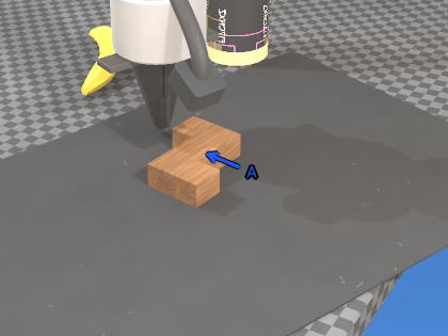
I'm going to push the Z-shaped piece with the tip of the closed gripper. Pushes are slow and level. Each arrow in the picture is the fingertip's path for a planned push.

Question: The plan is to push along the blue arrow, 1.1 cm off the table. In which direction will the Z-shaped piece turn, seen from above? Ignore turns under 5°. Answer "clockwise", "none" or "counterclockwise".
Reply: counterclockwise
